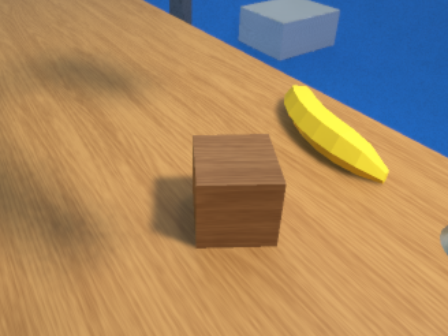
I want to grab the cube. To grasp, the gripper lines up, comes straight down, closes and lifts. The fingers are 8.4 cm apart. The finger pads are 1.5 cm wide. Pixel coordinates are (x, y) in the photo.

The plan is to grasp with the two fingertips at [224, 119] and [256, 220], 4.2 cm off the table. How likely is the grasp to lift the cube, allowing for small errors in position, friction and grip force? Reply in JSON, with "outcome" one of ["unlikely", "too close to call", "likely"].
{"outcome": "too close to call"}
